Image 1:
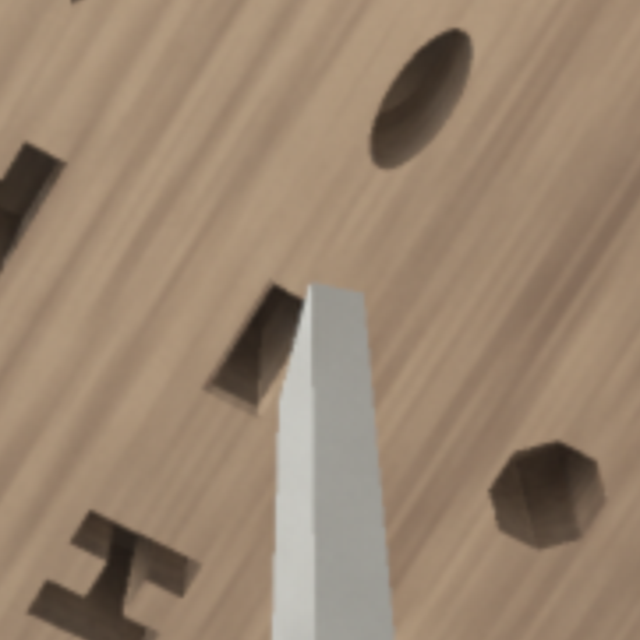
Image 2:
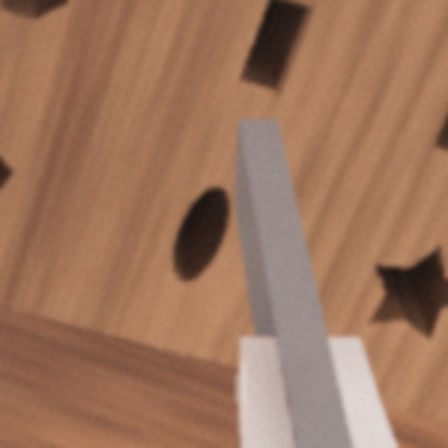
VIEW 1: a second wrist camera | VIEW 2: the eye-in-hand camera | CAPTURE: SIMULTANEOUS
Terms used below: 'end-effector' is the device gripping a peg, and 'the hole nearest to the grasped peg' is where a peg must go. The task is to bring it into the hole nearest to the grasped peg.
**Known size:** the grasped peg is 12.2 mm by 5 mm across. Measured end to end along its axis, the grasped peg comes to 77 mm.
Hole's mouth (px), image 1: [265, 348]
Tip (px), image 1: [321, 346]
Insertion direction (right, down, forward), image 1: [-0.11, -0.19, 0.98]
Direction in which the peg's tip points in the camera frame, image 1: [-0.11, -0.19, 0.98]
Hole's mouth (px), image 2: [273, 45]
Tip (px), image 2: [255, 161]
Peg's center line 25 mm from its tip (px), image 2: [272, 253]
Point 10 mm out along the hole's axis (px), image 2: [280, 73]
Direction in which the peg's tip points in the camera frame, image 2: [-0.01, -0.53, 0.85]
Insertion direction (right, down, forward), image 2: [-0.01, -0.53, 0.85]
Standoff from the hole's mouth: 17.6 mm
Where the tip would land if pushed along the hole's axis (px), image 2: [244, 107]
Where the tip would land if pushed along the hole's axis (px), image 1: [319, 274]

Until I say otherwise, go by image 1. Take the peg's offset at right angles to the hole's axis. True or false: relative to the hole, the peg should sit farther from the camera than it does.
True

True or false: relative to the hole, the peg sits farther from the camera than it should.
False

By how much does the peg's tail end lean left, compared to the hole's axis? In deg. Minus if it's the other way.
0

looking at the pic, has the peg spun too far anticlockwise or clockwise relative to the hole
anticlockwise

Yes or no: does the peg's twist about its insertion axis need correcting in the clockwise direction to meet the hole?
Yes

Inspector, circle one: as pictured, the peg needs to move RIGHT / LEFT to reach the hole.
Left

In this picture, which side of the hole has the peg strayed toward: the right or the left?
It has strayed toward the right.
